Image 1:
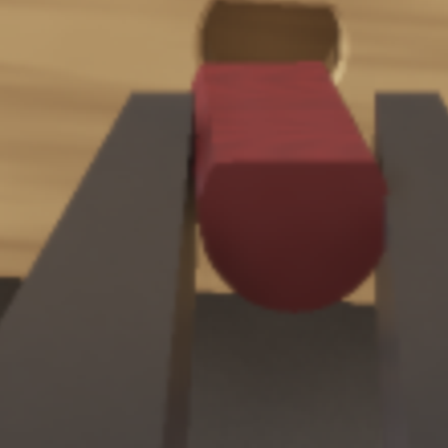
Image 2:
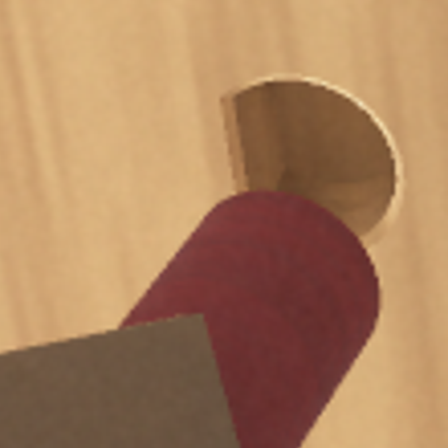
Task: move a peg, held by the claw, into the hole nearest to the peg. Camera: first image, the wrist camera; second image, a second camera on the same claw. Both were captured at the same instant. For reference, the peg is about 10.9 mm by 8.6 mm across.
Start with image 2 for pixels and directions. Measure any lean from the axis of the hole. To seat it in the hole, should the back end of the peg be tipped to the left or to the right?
right
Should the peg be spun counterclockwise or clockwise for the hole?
Clockwise
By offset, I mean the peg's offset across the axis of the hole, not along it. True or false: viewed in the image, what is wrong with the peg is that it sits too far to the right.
True
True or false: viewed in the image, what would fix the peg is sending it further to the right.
False
